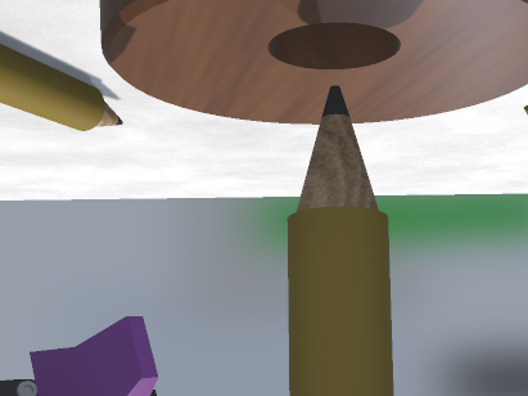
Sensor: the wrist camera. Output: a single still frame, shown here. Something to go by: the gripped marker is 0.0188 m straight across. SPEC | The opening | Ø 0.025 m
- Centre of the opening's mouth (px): x=334, y=48
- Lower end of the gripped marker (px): x=335, y=87
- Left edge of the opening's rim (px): x=268, y=49
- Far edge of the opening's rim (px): x=335, y=69
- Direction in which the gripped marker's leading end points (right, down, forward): [-0.03, -0.99, 0.14]
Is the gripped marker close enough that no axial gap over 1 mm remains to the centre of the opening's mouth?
No
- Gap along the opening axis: 6.8 mm
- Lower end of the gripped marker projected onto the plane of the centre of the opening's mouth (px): x=333, y=51
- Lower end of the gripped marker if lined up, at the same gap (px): x=335, y=84
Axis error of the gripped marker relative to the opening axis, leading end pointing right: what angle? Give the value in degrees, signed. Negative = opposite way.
1
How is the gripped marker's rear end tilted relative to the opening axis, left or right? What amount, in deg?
Left, 1°
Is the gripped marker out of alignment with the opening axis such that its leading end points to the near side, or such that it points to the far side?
Far side
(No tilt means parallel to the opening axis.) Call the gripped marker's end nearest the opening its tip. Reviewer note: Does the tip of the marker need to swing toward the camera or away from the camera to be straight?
The tip needs to swing 7° toward the camera.
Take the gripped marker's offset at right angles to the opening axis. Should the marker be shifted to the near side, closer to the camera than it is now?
Yes
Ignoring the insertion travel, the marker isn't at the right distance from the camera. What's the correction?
Bring it closer to the camera.
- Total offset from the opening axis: 2.0 mm
